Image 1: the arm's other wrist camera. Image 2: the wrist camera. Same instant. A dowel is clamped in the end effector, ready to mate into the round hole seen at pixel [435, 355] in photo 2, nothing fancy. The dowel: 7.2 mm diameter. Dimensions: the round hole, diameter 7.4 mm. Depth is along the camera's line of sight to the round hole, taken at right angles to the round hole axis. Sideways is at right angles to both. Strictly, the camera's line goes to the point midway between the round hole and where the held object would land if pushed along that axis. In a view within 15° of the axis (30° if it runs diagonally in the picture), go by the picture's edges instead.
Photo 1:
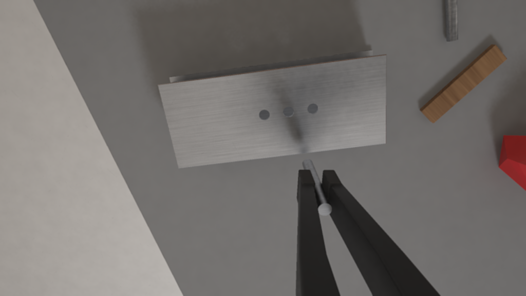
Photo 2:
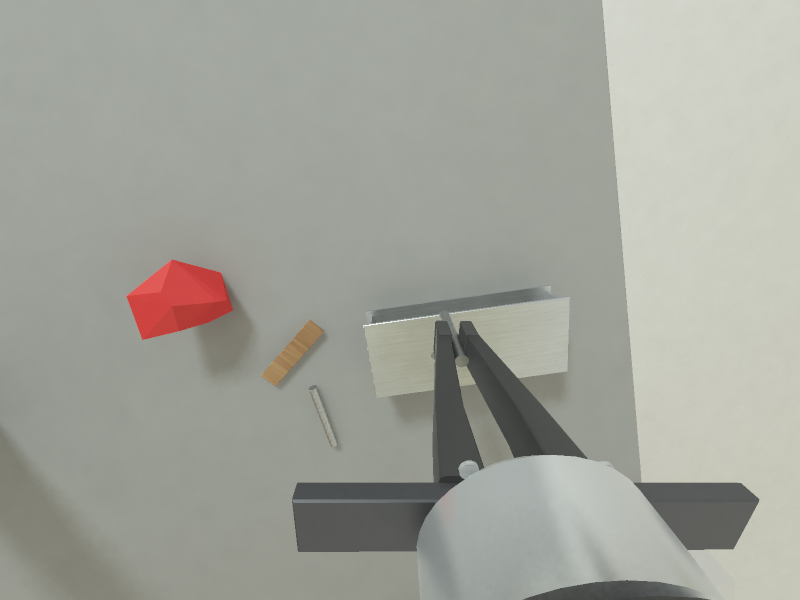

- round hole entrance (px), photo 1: (312, 108)
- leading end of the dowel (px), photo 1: (307, 163)
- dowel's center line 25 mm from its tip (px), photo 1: (313, 179)
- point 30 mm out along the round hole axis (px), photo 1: (319, 121)
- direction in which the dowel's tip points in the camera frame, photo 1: [-0.02, -0.34, 0.94]
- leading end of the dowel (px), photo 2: (444, 314)
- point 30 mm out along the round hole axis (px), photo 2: (442, 377)
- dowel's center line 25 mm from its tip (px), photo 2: (450, 330)
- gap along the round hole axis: 9.8 mm
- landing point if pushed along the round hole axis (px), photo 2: (441, 310)
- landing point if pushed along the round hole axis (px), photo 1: (305, 158)
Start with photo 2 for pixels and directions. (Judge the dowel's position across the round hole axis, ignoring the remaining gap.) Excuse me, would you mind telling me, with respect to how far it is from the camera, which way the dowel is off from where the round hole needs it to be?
Too near the camera
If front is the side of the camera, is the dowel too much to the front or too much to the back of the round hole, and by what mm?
Too much to the front, 32.8 mm.
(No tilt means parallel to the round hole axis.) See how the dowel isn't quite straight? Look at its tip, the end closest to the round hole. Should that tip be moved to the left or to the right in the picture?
Left
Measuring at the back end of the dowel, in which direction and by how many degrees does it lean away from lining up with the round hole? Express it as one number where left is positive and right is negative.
+2°
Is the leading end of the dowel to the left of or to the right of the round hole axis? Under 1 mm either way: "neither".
right
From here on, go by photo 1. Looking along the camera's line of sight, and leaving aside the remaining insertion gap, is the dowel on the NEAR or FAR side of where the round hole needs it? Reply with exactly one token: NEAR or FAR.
FAR
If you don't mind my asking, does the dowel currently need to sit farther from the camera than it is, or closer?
closer
